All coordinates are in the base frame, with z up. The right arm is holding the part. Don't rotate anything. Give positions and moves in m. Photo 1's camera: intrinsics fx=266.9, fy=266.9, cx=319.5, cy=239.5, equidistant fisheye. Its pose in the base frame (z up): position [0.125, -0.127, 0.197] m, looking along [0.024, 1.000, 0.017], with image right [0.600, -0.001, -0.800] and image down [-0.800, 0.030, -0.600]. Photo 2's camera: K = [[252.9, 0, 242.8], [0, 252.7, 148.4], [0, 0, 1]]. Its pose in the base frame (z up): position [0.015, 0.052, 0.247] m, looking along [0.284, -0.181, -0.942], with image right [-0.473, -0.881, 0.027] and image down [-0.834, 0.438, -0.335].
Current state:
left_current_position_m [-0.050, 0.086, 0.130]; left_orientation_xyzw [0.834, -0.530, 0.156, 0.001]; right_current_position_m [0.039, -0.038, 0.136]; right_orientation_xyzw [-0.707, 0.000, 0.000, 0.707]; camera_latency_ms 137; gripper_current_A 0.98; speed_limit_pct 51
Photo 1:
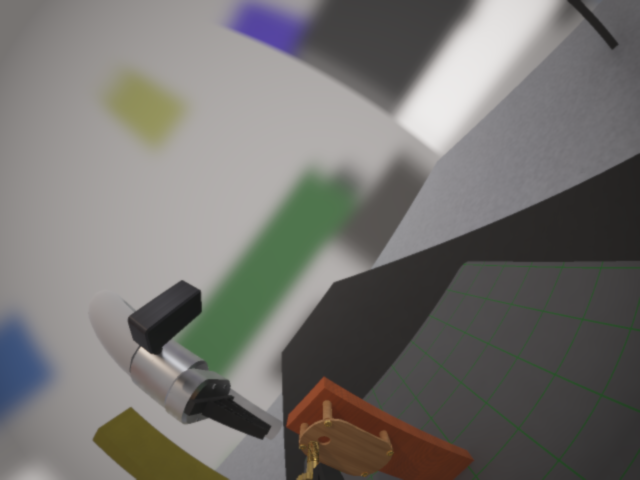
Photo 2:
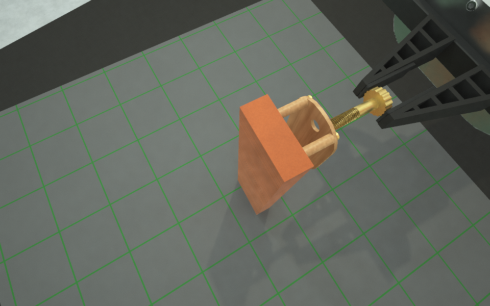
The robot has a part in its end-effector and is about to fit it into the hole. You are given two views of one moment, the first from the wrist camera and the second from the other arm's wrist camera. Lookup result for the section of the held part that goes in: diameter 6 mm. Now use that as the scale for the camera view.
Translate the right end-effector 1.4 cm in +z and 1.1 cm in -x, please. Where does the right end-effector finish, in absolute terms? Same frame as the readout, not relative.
[0.028, -0.038, 0.150]
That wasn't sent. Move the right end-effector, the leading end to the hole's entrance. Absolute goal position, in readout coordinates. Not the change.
[0.043, -0.036, 0.132]
